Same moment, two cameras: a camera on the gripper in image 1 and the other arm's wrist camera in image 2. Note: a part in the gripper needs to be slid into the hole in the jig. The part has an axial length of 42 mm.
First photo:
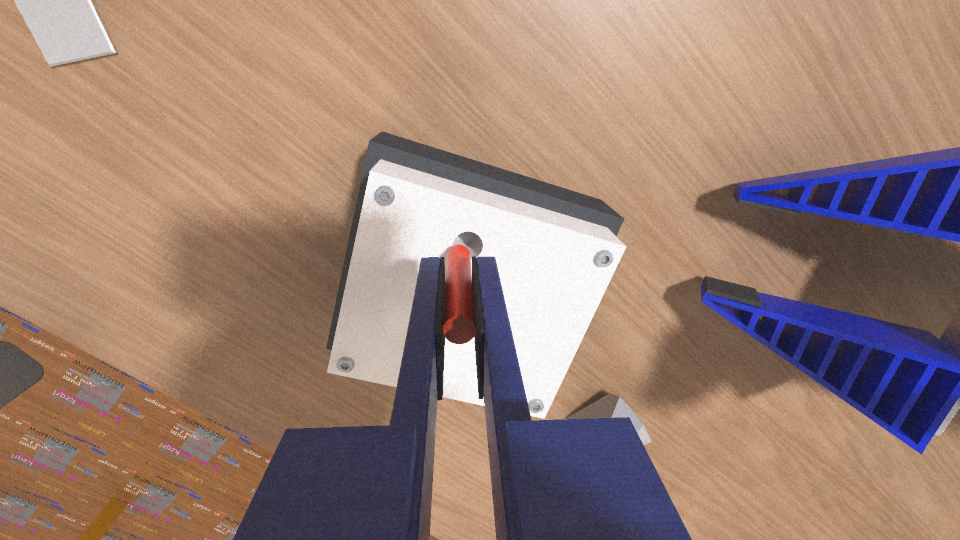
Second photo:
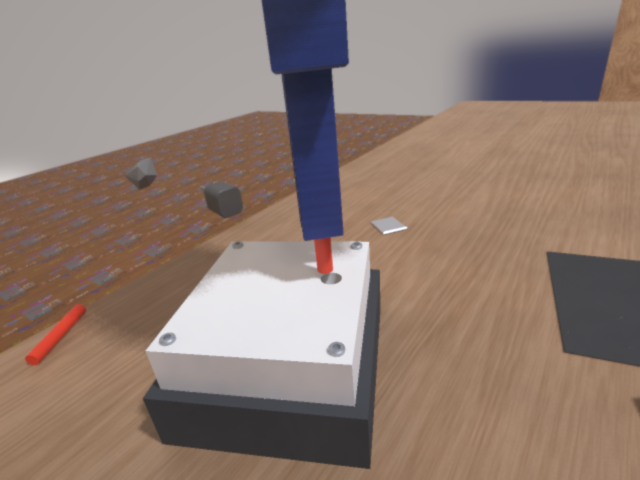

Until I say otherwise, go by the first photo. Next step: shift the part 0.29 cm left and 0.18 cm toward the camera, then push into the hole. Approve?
Not yet. That move goes the wrong way. Move the part 0.29 cm right and 0.18 cm toward the camera. Then slide it straight in.
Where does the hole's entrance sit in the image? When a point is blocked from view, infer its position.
[467, 245]
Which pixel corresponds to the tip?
[458, 255]
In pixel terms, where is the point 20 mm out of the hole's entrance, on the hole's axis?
[470, 273]
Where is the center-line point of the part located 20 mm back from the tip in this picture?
[458, 284]
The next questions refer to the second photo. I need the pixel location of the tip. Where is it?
[325, 269]
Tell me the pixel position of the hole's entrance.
[331, 278]
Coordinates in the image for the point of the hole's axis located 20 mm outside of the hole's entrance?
[327, 236]
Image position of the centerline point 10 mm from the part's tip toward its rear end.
[323, 248]
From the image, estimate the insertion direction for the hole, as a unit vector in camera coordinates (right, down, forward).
[0.09, 0.88, 0.46]
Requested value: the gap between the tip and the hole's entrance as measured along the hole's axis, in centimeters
0.30
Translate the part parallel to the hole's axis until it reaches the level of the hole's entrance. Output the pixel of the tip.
[325, 275]
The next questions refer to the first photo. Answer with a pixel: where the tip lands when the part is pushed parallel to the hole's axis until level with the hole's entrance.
[458, 251]
